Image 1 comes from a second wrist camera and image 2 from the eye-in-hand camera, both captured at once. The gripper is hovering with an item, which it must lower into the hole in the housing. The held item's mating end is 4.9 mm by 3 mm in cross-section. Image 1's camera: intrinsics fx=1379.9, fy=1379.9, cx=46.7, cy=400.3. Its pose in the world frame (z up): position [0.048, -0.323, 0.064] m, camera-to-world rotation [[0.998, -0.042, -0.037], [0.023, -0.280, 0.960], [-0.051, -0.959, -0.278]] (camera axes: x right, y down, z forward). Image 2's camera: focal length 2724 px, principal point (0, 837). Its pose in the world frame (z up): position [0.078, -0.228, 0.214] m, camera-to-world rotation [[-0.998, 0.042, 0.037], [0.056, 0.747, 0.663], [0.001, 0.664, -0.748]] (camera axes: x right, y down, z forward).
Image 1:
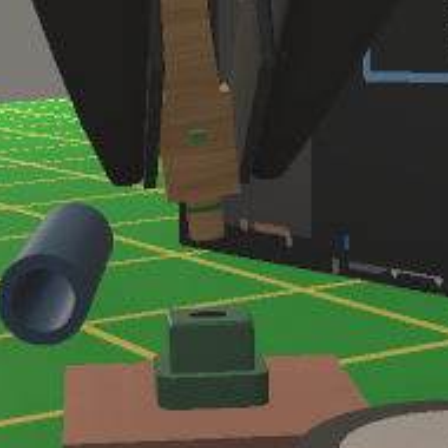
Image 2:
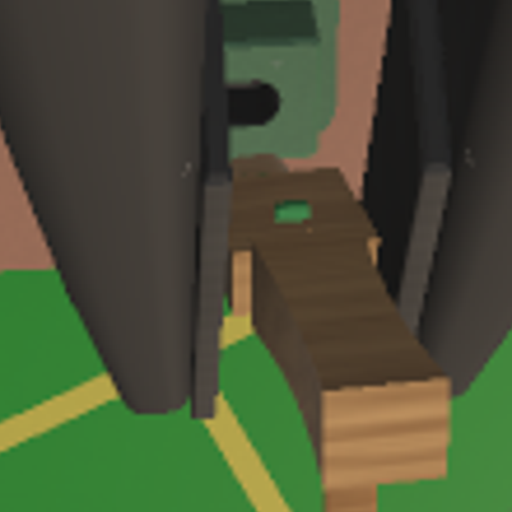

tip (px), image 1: (207, 236)
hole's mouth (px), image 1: (208, 314)
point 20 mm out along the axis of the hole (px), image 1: (206, 173)
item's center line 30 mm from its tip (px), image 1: (182, 20)
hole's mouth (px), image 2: (243, 104)
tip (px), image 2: (253, 173)
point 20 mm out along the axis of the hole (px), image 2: (262, 233)
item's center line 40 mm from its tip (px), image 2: (367, 397)
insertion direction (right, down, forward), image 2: [0.00, -0.66, 0.75]
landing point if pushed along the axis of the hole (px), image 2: (243, 104)
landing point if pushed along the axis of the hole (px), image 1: (209, 314)
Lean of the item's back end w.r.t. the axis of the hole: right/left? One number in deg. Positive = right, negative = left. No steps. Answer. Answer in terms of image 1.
-5.3
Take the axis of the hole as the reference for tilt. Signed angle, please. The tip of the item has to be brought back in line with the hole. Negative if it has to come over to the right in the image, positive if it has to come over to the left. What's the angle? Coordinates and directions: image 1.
5.3°
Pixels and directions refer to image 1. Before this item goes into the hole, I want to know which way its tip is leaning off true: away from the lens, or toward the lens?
Away from the lens
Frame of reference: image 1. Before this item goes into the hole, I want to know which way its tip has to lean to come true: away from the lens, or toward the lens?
Toward the lens
